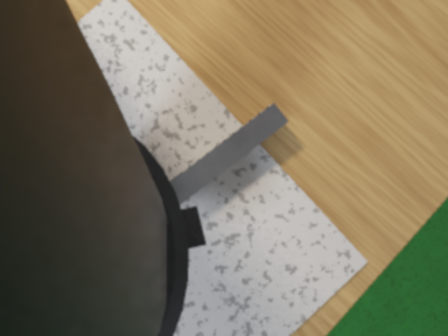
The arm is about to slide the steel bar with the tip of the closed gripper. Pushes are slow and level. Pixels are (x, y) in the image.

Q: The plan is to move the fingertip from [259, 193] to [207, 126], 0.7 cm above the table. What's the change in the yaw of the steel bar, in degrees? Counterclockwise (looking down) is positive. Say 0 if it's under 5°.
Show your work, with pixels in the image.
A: In the image, it goes mostly up.
The center of mass is at [211, 164].
The push's line passes right of the center of mass.
Pushing up, right of the center of mass, turns it counterclockwise.
Answer: 38
